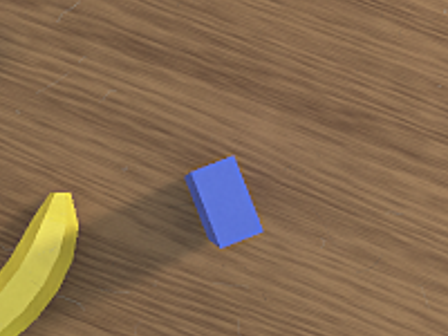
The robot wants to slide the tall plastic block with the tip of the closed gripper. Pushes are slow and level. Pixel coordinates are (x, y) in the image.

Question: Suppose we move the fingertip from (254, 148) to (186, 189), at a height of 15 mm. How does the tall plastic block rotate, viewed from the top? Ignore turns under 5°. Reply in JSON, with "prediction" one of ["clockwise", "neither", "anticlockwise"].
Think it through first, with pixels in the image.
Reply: In the image, it goes mostly left.
The center of mass is at (220, 201). Projected to the push's height, it's at (215, 201).
The push's line passes above the center of mass.
Pushing left, above the center of mass, turns it counterclockwise.
Answer: {"prediction": "anticlockwise"}
